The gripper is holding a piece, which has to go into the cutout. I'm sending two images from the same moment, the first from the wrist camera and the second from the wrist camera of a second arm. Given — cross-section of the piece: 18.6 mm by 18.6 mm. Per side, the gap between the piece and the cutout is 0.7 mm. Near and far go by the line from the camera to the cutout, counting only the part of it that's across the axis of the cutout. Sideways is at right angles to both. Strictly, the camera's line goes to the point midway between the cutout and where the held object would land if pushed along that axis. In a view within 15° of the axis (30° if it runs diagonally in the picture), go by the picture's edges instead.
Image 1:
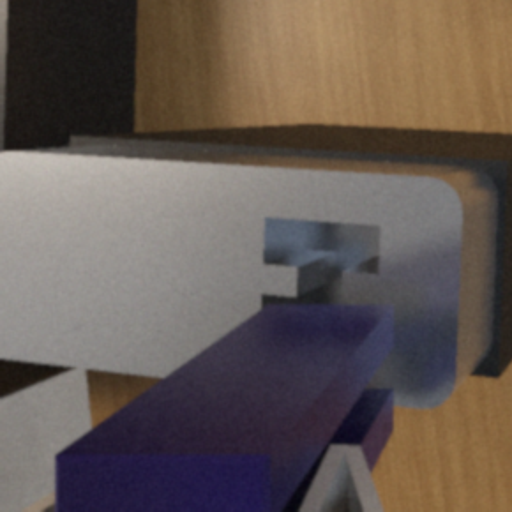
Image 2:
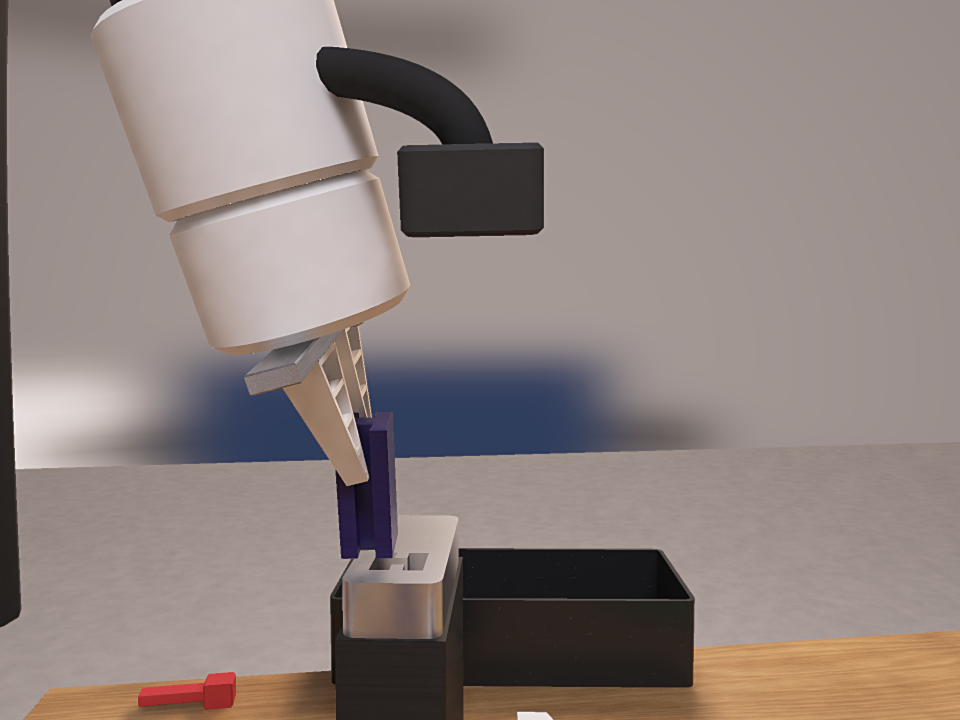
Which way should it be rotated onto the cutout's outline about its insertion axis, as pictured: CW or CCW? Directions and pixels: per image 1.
CW
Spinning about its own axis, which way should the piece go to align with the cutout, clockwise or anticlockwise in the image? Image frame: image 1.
It should go clockwise.
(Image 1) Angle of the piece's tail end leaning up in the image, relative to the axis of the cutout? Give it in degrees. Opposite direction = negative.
-5.8
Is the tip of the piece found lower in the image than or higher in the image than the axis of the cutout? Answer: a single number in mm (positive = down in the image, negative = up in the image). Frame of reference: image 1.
+11.9
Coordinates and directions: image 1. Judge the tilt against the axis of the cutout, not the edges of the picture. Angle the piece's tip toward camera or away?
toward
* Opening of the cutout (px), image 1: [319, 284]
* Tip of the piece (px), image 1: [332, 365]
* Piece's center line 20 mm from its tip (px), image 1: [284, 421]
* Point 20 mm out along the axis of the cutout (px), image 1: [245, 318]
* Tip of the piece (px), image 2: [370, 546]
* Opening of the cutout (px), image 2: [399, 561]
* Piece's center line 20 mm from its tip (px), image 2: [367, 497]
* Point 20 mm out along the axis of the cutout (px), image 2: [399, 509]
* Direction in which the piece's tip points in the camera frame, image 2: [0.01, 0.97, 0.26]
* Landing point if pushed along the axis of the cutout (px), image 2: [370, 566]
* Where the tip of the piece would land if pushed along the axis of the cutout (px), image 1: [355, 349]
